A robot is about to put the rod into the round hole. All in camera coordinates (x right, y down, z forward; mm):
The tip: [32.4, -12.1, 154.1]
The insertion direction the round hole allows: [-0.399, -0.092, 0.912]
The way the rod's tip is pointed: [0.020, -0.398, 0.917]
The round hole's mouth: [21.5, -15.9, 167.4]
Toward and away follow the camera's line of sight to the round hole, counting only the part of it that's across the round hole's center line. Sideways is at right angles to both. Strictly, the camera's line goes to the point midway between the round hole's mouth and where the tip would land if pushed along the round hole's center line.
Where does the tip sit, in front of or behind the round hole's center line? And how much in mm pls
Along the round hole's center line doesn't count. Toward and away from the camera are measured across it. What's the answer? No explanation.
Behind, 4.7 mm

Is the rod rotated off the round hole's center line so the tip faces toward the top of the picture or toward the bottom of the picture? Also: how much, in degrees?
Up, 18°

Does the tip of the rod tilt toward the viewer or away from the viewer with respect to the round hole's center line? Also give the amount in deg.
Away, 24°

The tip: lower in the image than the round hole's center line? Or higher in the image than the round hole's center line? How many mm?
Lower, 2.3 mm
